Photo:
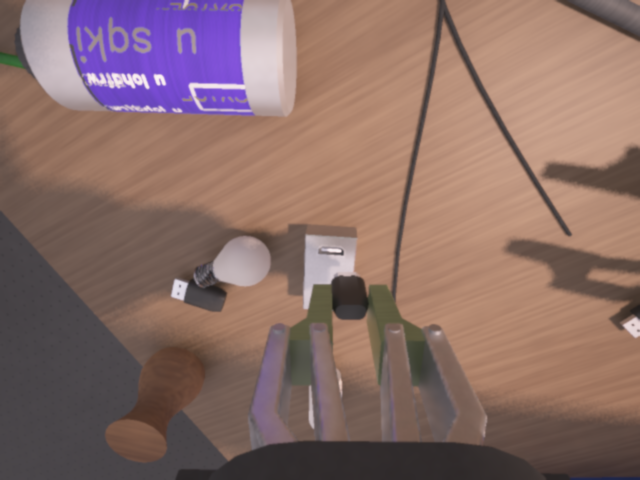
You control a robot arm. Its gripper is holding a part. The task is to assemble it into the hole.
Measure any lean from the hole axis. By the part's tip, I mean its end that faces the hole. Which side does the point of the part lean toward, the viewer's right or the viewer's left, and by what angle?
The viewer's left, 3°

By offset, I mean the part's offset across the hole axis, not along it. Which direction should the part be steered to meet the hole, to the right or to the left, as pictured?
It should be steered to the left.

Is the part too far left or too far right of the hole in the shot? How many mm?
Right, 9.0 mm

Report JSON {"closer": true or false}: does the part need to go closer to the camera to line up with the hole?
{"closer": true}

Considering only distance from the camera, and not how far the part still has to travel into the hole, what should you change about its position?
Move it closer to the camera

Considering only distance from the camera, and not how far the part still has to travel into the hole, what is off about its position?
It is too far from the camera
